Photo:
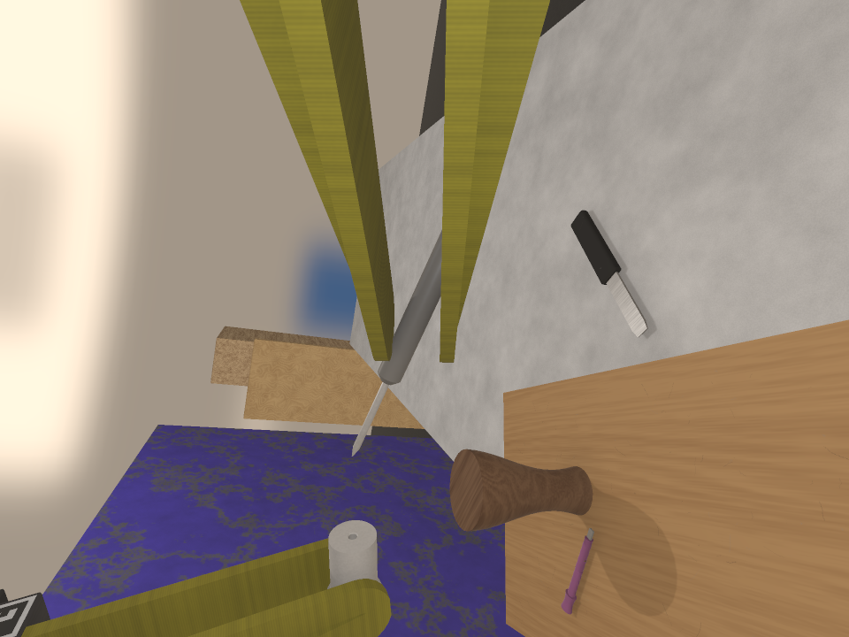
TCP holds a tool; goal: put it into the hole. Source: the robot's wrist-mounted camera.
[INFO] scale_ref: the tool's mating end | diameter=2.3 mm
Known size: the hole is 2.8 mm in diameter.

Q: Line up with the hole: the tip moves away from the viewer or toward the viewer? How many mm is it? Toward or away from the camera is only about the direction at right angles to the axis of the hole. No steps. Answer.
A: 3.5 mm toward
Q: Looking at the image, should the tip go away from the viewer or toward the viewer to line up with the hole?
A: toward
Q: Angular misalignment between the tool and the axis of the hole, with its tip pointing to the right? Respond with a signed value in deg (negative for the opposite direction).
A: -24
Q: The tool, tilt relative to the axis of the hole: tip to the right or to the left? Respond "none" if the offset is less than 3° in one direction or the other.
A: left
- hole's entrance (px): [352, 535]
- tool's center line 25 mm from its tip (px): [383, 389]
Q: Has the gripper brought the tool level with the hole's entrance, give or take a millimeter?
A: no
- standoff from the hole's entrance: 26.6 mm
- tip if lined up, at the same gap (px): [350, 462]
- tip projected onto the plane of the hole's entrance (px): [354, 528]
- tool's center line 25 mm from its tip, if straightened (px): [350, 382]
